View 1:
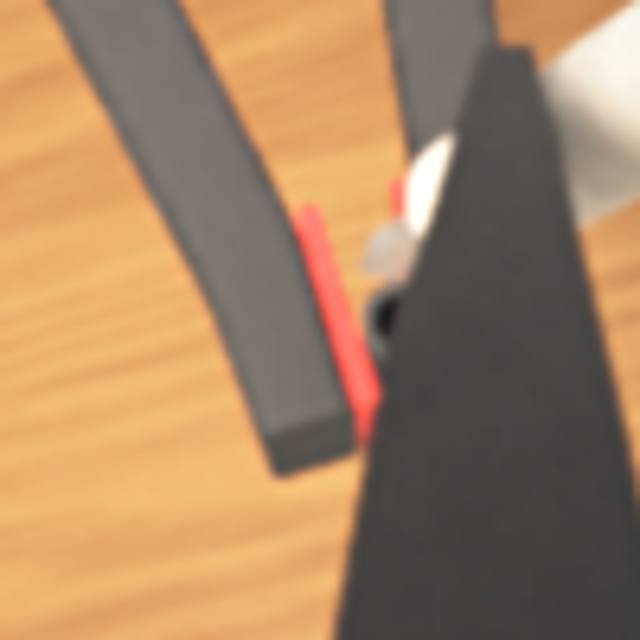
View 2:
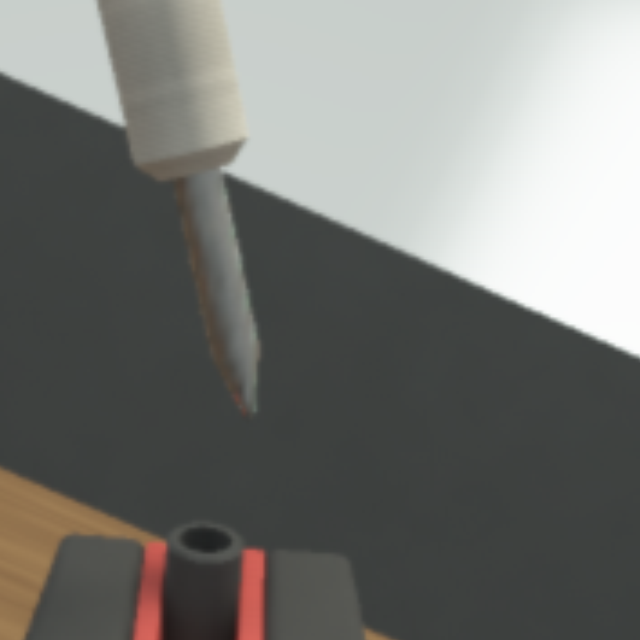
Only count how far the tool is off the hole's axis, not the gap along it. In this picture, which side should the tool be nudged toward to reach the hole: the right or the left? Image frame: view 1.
It should be nudged toward the right.
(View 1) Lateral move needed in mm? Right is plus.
3.8 mm
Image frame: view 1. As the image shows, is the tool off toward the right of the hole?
No
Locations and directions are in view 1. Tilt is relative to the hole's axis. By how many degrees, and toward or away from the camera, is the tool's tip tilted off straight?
5 degrees, away from the camera.
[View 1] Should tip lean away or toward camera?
toward
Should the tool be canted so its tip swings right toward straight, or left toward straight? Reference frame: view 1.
Right
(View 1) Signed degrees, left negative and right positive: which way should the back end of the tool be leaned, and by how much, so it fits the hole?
-19°
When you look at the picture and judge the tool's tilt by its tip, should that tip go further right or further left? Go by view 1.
The tip should go further right.
